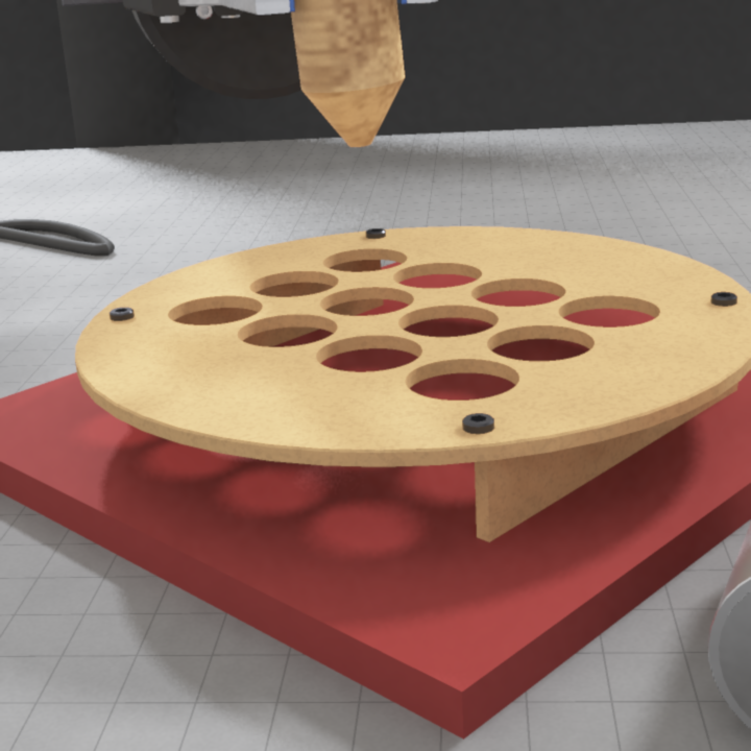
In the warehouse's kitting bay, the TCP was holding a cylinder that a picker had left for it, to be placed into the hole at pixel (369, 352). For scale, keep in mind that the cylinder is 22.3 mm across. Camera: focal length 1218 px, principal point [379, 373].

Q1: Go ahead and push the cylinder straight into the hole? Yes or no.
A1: No. Swing the cylinder's top 3° to the right, pivoting on its lower end. Move the cylinder 1 mm to the left and 21 mm toward the viewer. Then guide it straight in.
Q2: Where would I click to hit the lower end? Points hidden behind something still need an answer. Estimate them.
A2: [360, 144]
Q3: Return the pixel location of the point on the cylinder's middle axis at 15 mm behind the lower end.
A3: [352, 75]
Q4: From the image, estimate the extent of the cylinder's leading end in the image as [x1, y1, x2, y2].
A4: [349, 142, 371, 147]
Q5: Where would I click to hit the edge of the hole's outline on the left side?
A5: [315, 356]
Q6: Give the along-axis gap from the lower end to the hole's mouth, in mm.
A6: 41
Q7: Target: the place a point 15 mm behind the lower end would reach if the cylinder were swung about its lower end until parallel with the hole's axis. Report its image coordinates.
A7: [356, 74]
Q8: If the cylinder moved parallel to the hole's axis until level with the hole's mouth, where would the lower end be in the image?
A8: [371, 321]
